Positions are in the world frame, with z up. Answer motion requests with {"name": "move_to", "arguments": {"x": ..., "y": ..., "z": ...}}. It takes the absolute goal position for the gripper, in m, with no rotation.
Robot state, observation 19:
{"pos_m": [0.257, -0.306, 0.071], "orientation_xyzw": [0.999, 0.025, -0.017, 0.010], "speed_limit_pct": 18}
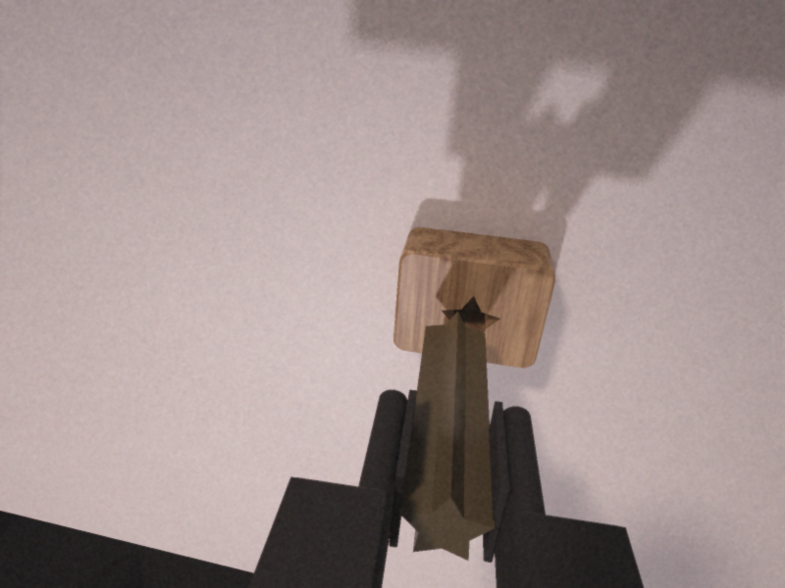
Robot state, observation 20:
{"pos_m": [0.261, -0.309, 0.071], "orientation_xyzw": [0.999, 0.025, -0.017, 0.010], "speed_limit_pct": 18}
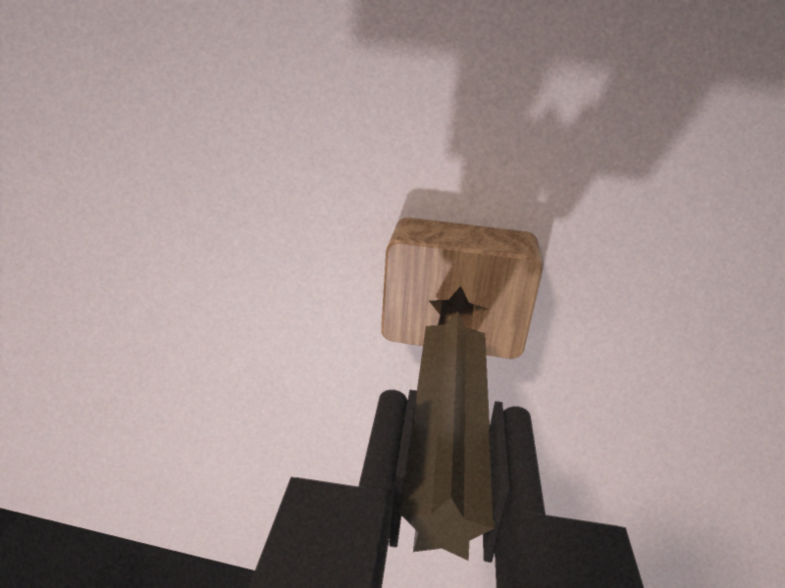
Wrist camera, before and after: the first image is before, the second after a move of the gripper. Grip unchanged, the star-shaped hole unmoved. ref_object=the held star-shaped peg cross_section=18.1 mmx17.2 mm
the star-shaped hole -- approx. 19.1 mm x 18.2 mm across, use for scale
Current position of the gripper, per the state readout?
[0.261, -0.309, 0.071]
